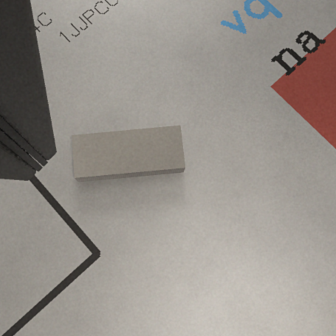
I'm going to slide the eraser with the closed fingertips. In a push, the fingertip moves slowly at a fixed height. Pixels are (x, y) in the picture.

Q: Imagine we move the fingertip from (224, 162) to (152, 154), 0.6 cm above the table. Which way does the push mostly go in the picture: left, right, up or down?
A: left

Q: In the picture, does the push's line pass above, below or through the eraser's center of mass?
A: Through it

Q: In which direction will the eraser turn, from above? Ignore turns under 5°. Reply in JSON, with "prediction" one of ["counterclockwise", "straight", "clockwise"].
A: {"prediction": "straight"}
